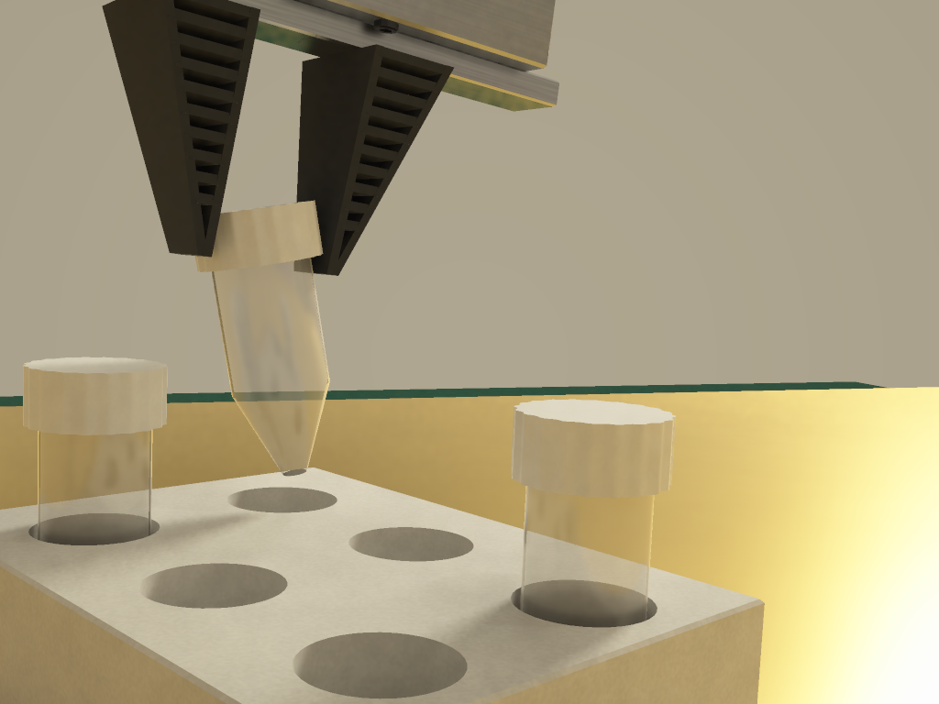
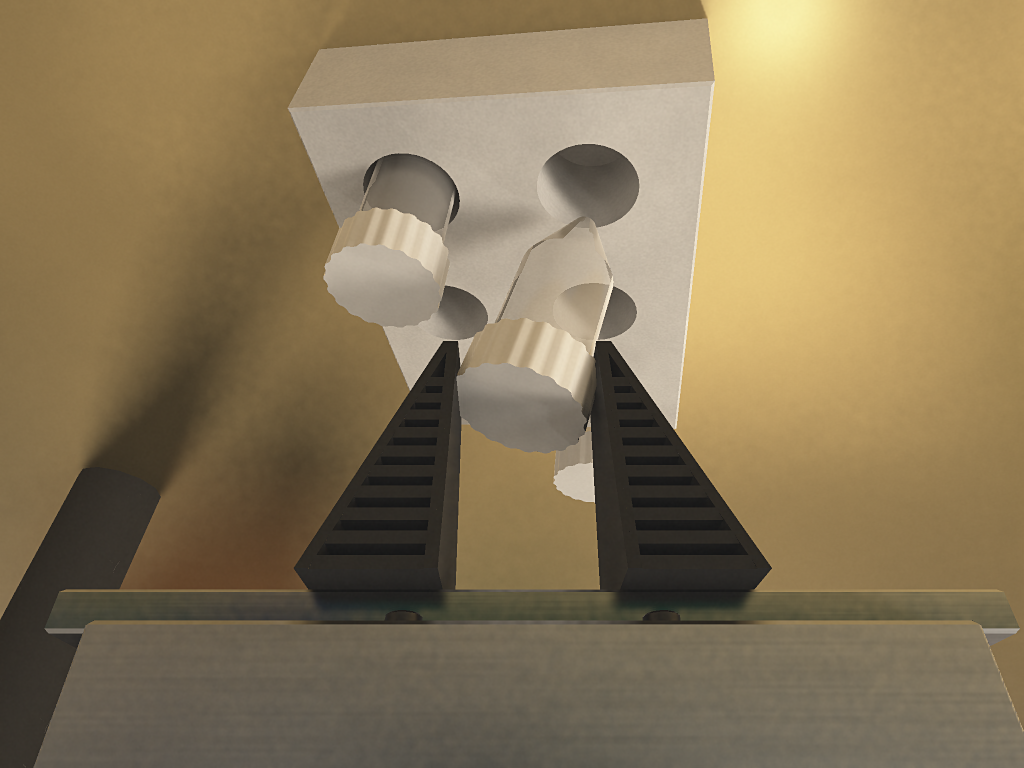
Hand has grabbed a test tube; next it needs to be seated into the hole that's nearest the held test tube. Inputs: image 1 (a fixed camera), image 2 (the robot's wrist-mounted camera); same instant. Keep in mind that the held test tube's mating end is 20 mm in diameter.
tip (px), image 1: (294, 472)
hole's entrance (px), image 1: (282, 499)
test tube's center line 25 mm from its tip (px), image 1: (275, 354)
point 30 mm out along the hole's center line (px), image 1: (286, 358)
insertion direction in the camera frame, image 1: [-0.04, 0.99, 0.11]
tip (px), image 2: (584, 225)
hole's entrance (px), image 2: (587, 188)
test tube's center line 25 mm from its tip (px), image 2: (558, 299)
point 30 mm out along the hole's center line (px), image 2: (580, 283)
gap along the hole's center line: 6.7 mm
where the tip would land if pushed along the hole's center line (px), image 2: (586, 206)
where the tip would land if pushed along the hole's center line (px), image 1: (294, 504)
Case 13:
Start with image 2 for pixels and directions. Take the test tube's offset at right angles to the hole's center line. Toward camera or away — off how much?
5.0 mm away from the camera.
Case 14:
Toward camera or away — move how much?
5.0 mm toward the camera.
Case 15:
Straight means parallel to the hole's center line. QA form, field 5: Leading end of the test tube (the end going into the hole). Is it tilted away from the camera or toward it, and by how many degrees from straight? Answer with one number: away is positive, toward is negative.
3°
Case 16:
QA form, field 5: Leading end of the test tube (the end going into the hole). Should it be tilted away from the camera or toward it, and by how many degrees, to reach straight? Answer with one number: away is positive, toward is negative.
-3°
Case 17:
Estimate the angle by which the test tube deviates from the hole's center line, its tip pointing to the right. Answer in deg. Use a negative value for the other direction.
10
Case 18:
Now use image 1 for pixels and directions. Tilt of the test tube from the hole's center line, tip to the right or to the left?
right
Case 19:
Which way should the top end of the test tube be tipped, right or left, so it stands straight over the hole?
It should be tipped right.
